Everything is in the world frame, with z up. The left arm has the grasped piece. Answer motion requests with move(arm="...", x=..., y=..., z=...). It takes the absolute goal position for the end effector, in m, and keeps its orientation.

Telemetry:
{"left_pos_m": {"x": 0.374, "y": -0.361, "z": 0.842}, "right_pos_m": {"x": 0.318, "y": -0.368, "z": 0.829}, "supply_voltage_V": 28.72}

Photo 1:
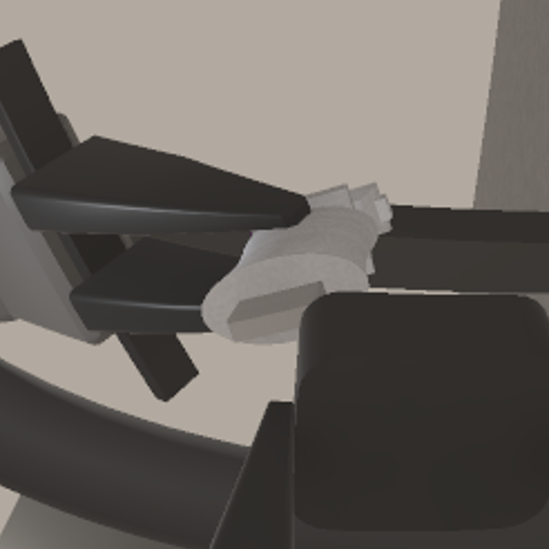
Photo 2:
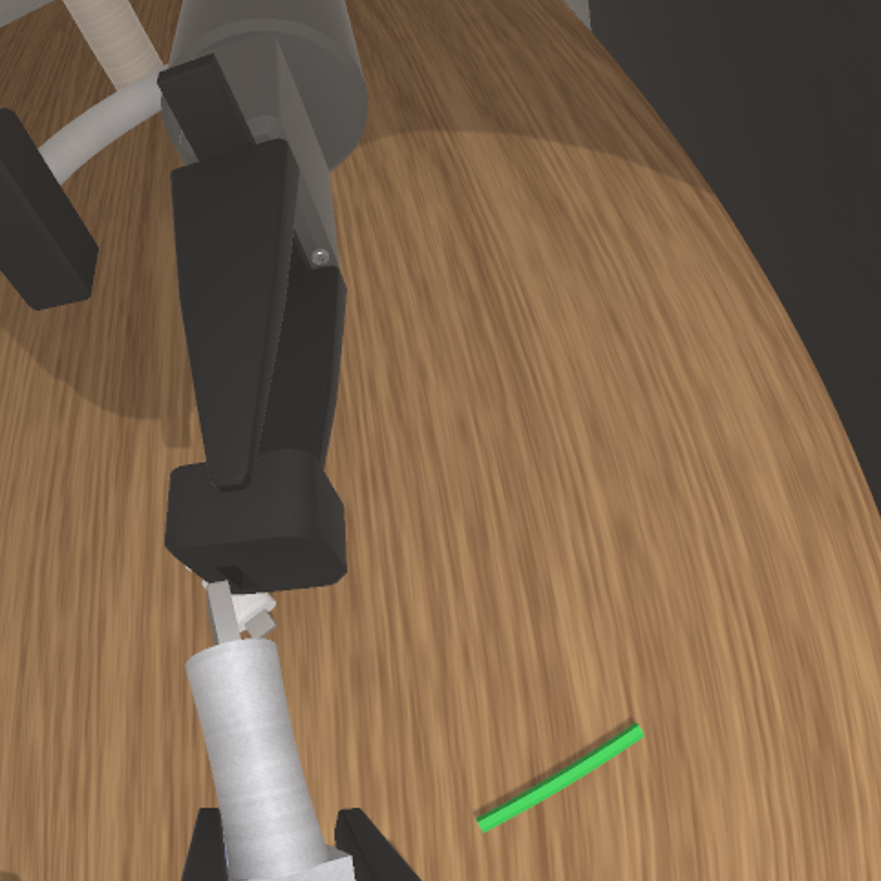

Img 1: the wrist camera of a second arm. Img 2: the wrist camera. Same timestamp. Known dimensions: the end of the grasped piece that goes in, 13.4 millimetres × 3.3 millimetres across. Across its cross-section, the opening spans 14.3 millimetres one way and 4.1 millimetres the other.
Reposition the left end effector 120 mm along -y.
move(arm="left", x=0.374, y=-0.481, z=0.842)
